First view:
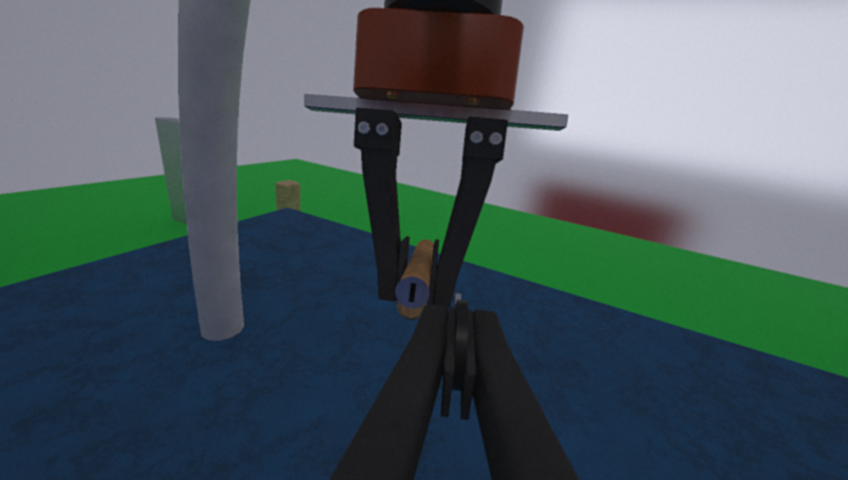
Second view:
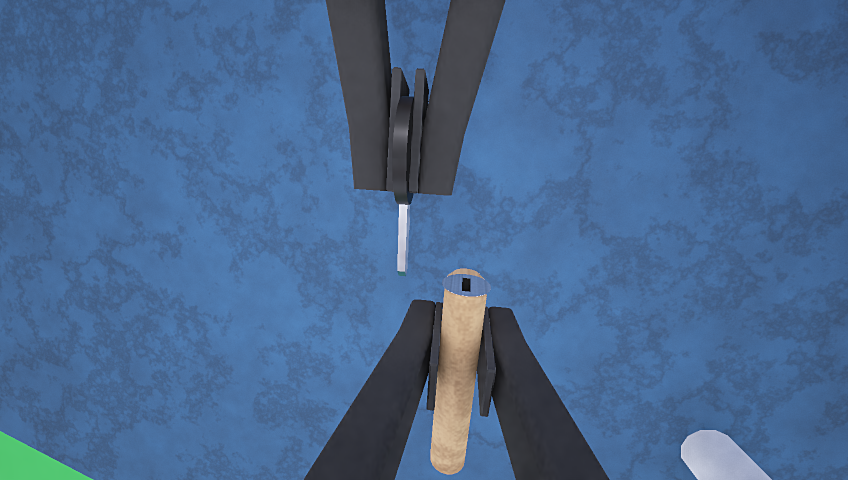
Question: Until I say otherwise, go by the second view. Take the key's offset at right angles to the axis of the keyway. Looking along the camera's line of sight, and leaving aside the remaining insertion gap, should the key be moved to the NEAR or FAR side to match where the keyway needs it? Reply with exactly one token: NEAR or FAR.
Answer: NEAR

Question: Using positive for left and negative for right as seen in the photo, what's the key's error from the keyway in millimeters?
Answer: +19 mm

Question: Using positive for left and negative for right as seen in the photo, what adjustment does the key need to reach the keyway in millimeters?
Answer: -19 mm

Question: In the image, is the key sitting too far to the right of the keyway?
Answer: No
